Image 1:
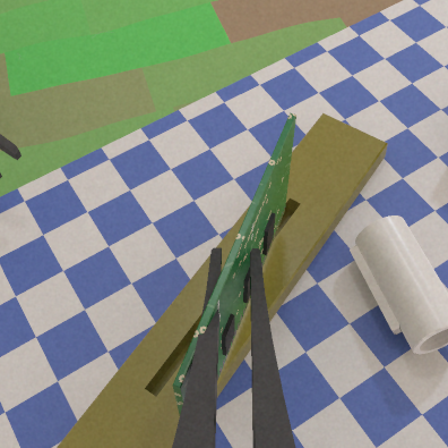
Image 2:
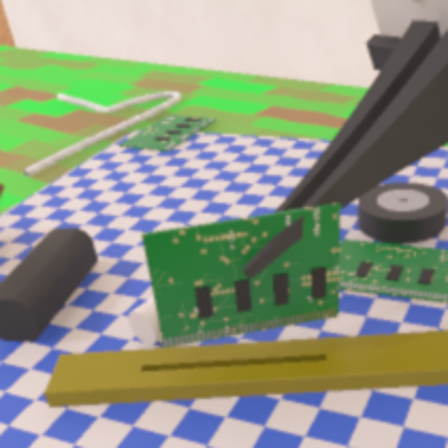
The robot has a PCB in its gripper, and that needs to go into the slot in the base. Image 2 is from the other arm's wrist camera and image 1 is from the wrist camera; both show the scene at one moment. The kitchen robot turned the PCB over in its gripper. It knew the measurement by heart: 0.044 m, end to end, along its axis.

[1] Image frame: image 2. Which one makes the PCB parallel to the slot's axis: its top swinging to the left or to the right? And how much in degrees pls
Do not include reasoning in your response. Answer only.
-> 1.3° left
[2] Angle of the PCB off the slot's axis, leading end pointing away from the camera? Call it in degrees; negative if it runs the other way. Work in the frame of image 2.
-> -3.4
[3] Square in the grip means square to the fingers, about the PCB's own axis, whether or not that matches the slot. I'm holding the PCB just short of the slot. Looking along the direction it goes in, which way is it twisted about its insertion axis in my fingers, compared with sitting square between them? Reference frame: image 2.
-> Clockwise
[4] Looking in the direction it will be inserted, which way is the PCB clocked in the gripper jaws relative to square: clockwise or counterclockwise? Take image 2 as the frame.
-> Clockwise
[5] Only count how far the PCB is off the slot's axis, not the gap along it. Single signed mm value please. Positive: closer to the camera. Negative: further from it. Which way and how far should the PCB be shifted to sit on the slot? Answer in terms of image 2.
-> 8.4
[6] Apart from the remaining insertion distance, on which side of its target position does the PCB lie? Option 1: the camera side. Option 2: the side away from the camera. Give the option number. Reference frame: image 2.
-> 2
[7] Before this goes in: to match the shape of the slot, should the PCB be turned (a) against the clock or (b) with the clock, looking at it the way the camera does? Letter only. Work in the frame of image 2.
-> b
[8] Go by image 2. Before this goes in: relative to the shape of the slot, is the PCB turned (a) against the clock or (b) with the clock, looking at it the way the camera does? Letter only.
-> a
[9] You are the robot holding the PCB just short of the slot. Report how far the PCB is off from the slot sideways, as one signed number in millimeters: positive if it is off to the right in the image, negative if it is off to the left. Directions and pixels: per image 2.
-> +8.6 mm
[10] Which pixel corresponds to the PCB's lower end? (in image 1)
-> (240, 315)
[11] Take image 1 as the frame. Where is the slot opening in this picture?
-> (229, 288)
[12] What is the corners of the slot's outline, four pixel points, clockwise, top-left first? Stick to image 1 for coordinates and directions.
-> (289, 198), (300, 203), (156, 396), (144, 388)
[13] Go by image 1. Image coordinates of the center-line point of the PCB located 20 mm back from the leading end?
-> (240, 282)
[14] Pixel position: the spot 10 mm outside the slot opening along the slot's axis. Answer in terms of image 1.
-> (227, 270)
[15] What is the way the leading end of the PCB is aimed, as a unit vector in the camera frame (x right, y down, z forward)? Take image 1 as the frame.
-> [-0.01, 0.56, 0.83]
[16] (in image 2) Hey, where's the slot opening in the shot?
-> (233, 363)
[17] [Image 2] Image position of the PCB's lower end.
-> (252, 331)
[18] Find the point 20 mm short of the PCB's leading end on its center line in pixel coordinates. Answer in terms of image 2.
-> (248, 283)
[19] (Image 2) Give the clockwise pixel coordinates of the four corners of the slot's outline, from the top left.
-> (142, 365), (326, 354), (326, 360), (140, 371)
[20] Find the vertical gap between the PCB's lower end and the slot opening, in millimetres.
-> 7.2
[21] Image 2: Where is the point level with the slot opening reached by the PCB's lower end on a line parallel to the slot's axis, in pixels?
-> (254, 346)
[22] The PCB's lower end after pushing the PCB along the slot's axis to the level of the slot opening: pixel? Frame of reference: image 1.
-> (241, 327)
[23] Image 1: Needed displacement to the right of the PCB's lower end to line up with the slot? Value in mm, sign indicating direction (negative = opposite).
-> -2.3
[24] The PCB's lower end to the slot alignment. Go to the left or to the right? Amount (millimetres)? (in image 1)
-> 2.3 mm left
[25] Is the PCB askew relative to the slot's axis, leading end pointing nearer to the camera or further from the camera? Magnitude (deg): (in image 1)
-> 2.9° further
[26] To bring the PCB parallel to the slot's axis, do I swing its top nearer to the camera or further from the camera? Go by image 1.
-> further
